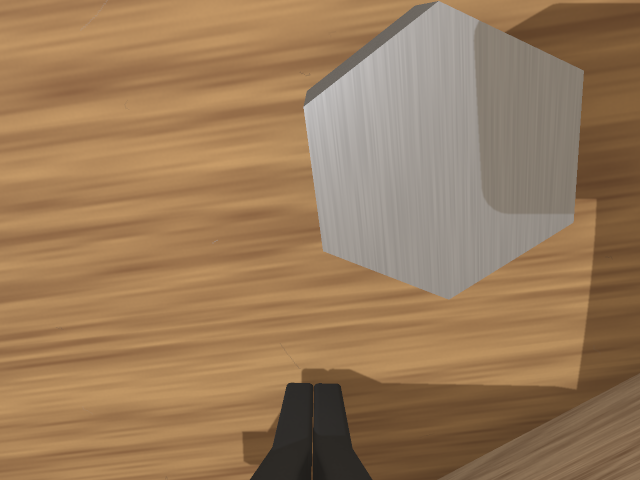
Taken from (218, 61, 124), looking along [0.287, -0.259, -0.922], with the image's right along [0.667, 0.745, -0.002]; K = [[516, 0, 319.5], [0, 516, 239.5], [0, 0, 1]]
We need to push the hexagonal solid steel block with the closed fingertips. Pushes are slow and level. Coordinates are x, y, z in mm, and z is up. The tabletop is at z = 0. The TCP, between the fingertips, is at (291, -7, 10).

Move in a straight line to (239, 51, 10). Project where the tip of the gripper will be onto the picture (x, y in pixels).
(353, 130)

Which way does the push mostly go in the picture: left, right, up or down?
up

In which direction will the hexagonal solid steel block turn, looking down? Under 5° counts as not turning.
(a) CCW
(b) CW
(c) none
b
